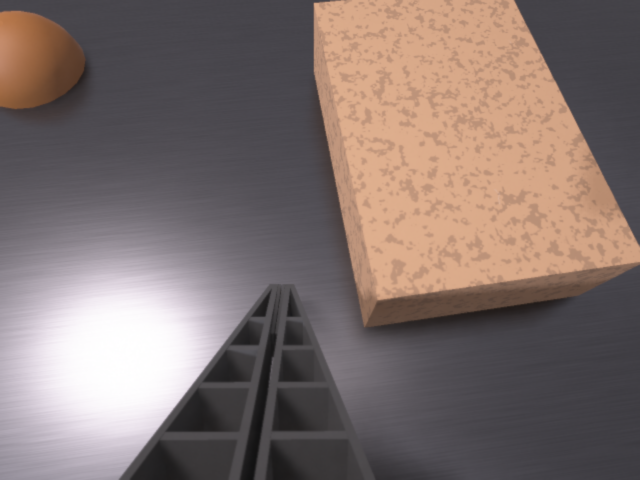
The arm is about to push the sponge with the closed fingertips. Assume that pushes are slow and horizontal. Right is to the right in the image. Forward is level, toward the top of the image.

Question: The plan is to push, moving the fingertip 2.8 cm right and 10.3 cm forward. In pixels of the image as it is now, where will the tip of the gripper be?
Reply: (361, 52)

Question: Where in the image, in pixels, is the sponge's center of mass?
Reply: (440, 143)

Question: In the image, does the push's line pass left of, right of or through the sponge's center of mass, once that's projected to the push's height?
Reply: Left of it

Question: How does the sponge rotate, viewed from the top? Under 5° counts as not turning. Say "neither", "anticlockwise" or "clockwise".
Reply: clockwise
